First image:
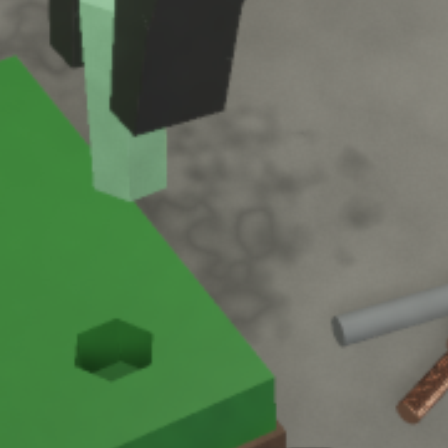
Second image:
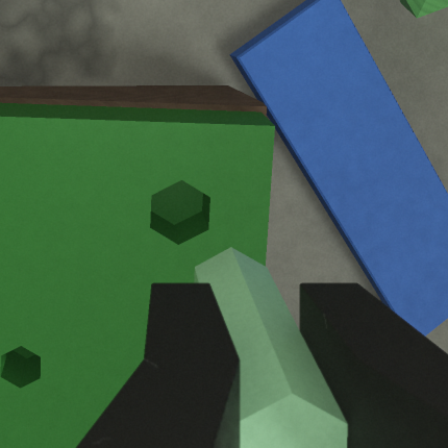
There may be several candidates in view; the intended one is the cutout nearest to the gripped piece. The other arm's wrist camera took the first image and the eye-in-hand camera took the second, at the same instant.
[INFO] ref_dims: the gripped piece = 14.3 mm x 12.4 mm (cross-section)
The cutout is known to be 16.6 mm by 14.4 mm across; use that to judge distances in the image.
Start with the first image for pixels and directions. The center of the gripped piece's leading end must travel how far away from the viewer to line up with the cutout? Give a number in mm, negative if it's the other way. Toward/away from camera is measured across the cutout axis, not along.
1.9

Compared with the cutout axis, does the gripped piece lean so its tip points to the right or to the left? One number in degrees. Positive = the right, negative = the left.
-1

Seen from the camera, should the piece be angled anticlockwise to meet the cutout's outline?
No

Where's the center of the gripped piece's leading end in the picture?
(131, 174)

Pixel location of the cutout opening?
(113, 349)

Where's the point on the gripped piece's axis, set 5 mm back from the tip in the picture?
(129, 151)

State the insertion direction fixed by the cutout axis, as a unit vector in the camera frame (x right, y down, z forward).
[0.03, 0.74, 0.67]

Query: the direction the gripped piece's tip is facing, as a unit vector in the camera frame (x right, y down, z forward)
[0.01, 0.75, 0.66]

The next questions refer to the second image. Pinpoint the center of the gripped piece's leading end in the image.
(230, 287)

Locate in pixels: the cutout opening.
(180, 212)

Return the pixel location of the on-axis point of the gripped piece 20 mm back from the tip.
(255, 356)

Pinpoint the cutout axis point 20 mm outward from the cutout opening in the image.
(189, 249)

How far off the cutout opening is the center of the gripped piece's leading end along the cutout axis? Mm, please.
44.4 mm

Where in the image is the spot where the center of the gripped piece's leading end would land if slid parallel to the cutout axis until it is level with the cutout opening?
(197, 194)

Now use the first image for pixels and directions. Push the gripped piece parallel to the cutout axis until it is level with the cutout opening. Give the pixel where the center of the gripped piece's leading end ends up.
(146, 353)
